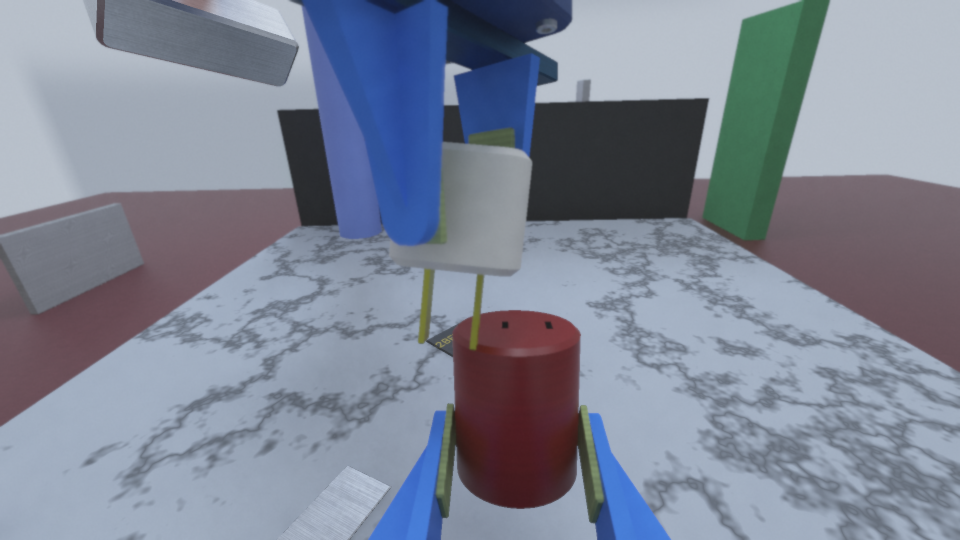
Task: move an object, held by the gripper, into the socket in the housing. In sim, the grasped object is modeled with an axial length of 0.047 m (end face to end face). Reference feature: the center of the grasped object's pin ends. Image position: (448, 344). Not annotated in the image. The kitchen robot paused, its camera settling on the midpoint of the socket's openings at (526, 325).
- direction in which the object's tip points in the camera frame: [-0.10, 0.99, 0.09]
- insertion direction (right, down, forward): [0.02, 0.98, 0.19]
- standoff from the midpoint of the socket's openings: 1.2 mm
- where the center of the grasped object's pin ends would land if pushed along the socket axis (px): (448, 348)
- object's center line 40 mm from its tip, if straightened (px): (442, 179)
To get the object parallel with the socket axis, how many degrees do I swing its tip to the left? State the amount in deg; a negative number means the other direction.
-7
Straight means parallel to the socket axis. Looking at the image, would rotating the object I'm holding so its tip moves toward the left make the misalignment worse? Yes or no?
Yes
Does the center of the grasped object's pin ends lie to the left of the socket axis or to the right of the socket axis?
left
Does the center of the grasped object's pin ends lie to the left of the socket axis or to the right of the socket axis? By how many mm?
left, 21.2 mm
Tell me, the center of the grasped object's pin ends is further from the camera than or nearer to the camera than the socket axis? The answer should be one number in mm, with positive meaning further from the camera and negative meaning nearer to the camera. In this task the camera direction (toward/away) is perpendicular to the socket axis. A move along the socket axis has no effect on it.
-17.6
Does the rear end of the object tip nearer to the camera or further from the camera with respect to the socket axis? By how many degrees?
further, 6°
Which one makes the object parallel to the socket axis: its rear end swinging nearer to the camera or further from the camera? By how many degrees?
nearer, 6°
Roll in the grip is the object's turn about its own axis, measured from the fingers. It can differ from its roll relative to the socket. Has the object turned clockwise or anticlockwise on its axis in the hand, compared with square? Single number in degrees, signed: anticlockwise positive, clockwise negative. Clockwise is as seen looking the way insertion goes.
+31
